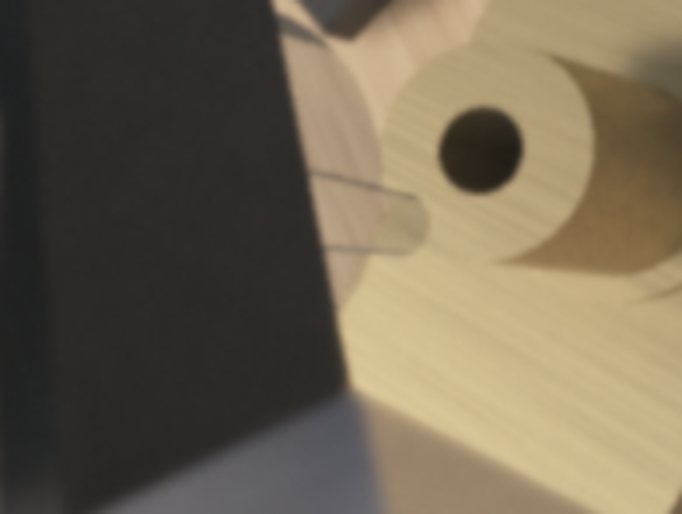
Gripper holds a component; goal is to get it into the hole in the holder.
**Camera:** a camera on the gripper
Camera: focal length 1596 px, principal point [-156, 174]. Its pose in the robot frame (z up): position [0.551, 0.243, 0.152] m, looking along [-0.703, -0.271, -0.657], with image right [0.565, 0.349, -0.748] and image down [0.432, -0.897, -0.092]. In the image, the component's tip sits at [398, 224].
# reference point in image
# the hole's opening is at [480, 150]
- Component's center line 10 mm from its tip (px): [323, 211]
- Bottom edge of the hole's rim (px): [471, 195]
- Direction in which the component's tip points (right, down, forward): [0.72, 0.10, 0.69]
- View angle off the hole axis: 28 degrees
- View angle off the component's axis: 27 degrees
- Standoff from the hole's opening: 1.0 cm
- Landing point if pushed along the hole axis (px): [469, 233]
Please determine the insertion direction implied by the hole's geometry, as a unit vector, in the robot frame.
[0.00, 0.00, -1.00]
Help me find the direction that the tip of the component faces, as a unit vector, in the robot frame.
[-0.04, -0.03, -1.00]
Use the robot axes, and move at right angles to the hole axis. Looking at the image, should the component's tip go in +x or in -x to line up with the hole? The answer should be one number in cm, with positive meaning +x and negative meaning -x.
-0.2
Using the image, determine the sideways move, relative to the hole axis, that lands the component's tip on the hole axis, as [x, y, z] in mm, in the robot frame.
[-2.2, 5.6, 0.0]
